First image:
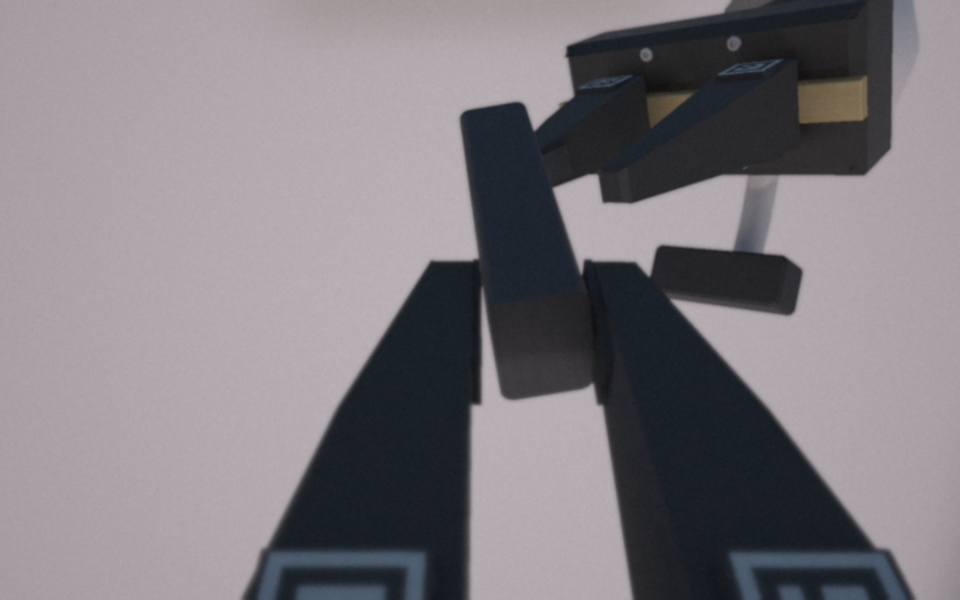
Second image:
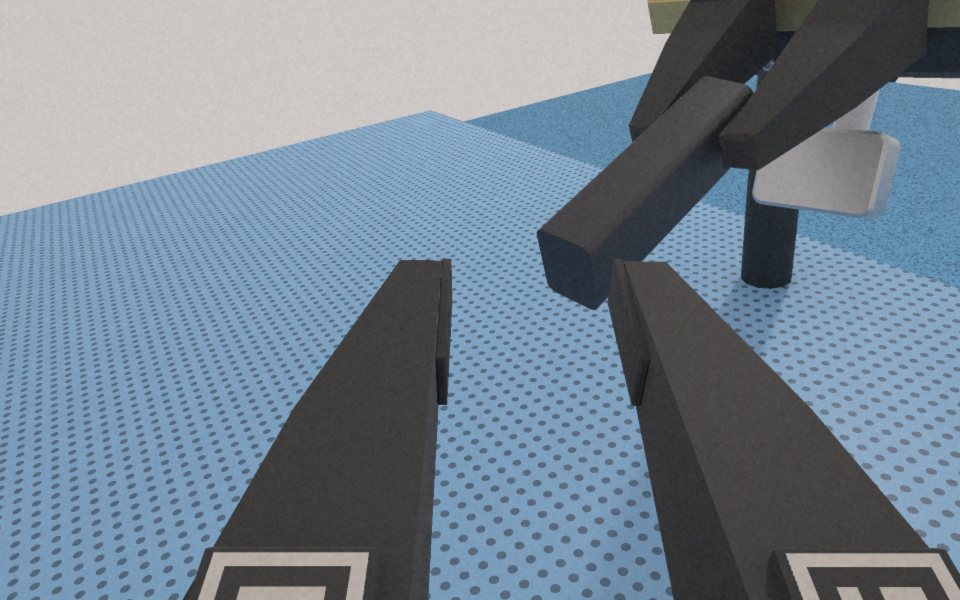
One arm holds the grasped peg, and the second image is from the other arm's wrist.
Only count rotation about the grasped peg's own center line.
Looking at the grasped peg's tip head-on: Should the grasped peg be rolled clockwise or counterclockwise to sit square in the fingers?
Counterclockwise

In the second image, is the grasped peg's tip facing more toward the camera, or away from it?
Toward

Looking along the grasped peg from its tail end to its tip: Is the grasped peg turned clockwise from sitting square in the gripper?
No
